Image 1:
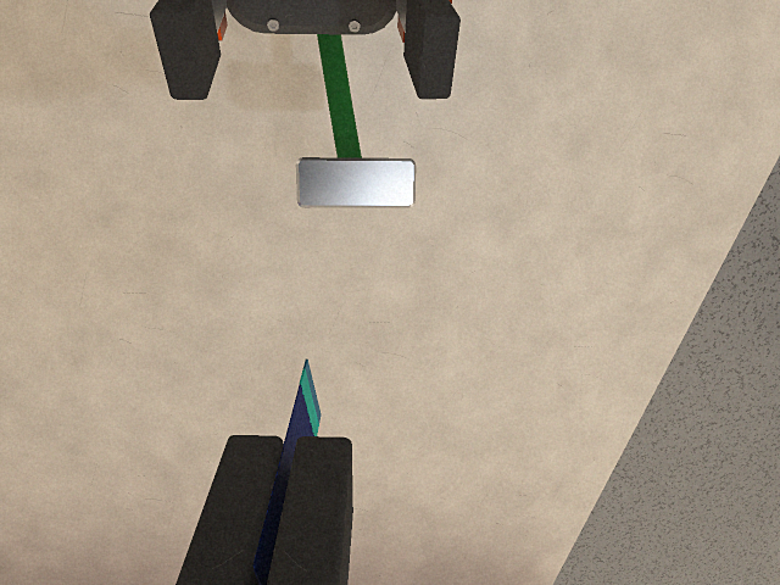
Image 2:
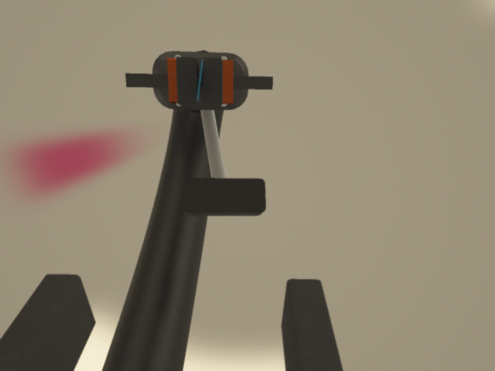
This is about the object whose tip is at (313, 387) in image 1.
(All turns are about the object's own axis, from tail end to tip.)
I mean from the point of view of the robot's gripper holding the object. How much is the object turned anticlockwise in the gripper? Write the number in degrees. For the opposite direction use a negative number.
8.4
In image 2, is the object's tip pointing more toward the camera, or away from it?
Toward
